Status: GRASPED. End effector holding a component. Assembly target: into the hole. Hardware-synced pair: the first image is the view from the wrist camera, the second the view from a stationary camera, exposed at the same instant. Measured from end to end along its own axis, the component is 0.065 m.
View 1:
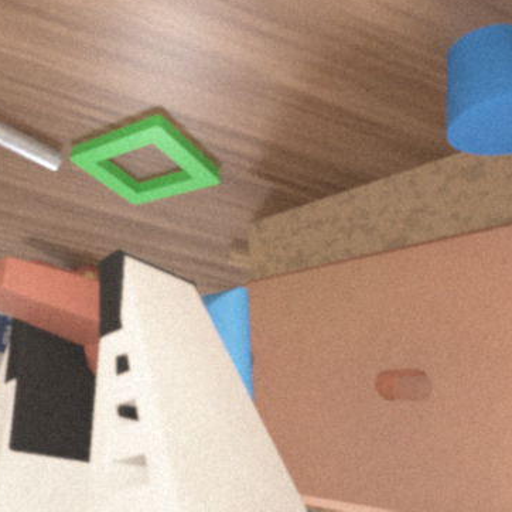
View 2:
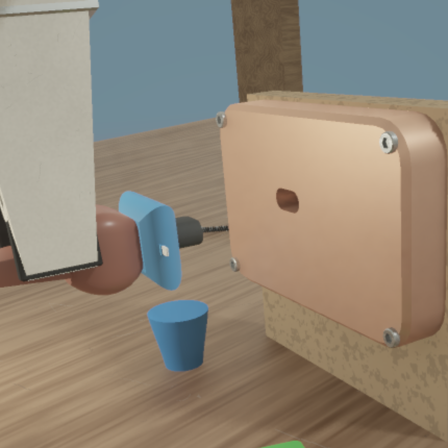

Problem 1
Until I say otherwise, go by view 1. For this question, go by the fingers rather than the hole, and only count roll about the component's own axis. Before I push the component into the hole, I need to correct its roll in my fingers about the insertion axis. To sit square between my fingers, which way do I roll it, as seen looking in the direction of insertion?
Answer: Counterclockwise

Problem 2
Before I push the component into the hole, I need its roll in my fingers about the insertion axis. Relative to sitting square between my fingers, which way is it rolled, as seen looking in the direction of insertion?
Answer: Clockwise

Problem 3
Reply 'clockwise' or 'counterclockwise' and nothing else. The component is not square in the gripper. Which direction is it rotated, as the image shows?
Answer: clockwise

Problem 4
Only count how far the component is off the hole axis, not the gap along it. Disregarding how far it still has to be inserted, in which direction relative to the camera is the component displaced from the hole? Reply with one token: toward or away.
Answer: away

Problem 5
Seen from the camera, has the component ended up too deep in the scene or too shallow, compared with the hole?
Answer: Too deep

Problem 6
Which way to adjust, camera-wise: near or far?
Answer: Near.

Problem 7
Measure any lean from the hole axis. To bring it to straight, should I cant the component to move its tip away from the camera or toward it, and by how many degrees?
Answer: Tip toward the camera, 4°

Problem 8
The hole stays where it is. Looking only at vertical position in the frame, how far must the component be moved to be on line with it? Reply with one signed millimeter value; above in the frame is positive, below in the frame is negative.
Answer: +8 mm

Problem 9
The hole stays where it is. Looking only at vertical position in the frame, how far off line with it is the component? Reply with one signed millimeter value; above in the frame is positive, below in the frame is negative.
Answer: -8 mm
